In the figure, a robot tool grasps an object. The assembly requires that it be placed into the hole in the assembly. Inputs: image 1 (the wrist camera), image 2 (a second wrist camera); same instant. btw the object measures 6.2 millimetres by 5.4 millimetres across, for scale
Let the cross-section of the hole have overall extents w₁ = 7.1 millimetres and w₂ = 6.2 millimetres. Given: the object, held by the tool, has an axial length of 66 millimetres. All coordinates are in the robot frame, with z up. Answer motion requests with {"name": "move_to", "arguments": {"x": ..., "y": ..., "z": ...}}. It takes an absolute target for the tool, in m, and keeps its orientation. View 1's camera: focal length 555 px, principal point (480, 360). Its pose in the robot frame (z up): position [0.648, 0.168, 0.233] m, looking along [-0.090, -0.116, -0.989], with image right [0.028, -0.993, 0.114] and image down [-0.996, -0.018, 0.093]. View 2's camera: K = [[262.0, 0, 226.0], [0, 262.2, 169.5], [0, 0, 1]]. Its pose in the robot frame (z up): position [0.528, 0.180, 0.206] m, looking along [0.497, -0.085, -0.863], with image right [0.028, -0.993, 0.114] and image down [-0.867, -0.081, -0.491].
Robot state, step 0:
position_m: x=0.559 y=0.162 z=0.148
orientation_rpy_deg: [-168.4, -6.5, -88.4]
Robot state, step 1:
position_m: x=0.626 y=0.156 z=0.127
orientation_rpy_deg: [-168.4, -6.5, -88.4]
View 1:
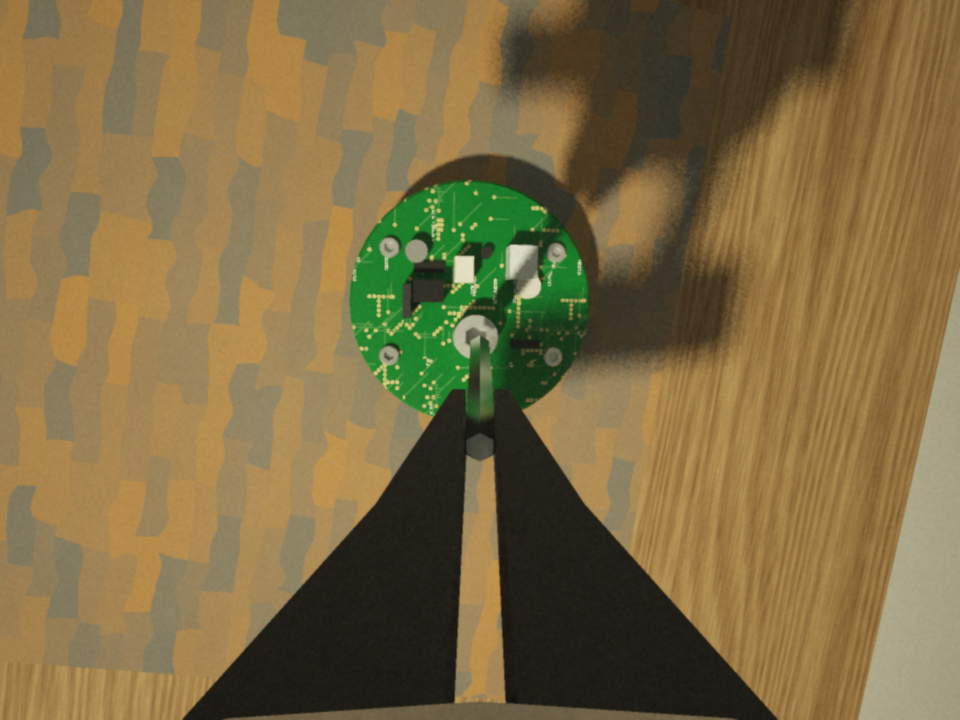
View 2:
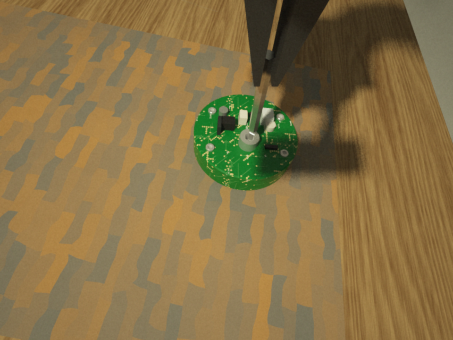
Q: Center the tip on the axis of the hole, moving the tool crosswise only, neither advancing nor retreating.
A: {"name": "move_to", "arguments": {"x": 0.628, "y": 0.156, "z": 0.127}}
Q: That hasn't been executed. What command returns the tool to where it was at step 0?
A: {"name": "move_to", "arguments": {"x": 0.559, "y": 0.162, "z": 0.148}}
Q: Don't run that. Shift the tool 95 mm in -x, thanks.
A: {"name": "move_to", "arguments": {"x": 0.531, "y": 0.156, "z": 0.127}}
